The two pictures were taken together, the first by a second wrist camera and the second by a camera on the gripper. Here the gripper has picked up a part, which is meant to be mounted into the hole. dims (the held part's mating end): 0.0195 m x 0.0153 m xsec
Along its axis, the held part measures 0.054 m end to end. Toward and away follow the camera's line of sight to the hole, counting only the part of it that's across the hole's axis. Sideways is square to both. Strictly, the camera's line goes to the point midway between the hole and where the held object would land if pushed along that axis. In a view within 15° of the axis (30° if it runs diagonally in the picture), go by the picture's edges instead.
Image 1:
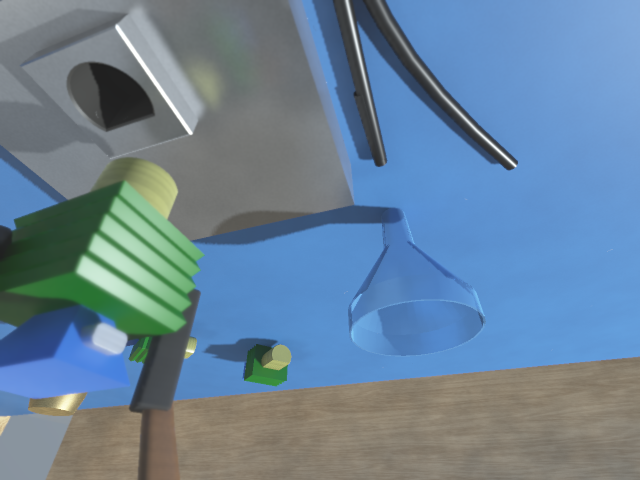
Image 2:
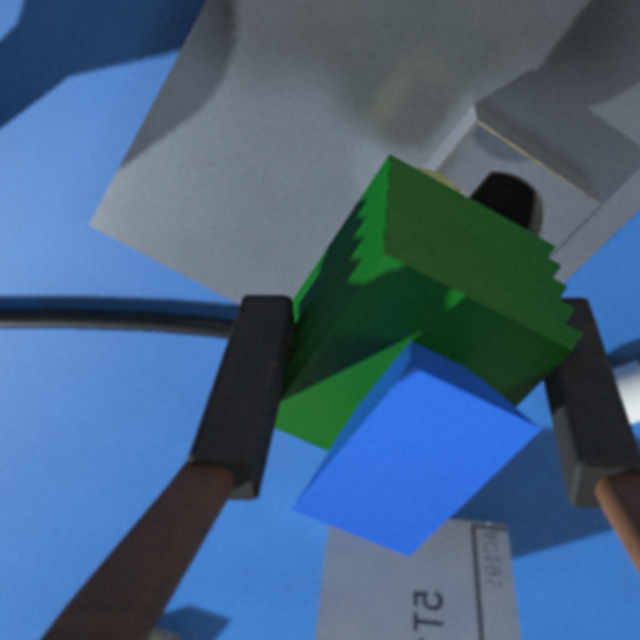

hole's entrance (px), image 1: x=112, y=103
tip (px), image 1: x=143, y=183
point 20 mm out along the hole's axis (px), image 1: x=78, y=146
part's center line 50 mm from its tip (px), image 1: x=54, y=358
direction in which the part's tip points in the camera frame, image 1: [0.00, -0.77, 0.64]
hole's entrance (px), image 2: x=490, y=221
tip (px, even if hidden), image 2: x=412, y=215
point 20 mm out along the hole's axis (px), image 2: x=500, y=281
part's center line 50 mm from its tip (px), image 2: x=409, y=441
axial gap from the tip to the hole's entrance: 14.1 mm
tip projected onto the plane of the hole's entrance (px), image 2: x=412, y=178
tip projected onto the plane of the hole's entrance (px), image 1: x=158, y=153

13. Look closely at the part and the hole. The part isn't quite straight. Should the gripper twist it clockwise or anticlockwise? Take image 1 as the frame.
clockwise

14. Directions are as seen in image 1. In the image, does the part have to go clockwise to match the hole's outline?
Yes.

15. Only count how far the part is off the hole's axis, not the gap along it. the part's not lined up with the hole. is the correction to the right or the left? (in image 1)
to the left

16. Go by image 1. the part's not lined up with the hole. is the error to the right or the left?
to the right

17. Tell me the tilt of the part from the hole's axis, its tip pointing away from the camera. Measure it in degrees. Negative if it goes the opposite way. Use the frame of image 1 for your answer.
0.0

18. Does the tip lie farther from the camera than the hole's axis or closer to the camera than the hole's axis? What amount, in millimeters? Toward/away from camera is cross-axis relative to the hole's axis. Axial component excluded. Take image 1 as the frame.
farther, 7.5 mm

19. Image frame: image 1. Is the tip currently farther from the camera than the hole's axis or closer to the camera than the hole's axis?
farther
